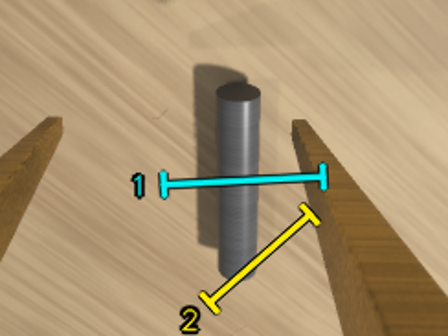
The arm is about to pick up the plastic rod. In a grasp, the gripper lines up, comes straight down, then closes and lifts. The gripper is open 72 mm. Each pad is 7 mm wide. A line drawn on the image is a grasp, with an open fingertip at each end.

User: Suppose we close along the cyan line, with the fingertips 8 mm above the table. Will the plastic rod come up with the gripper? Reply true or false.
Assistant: true
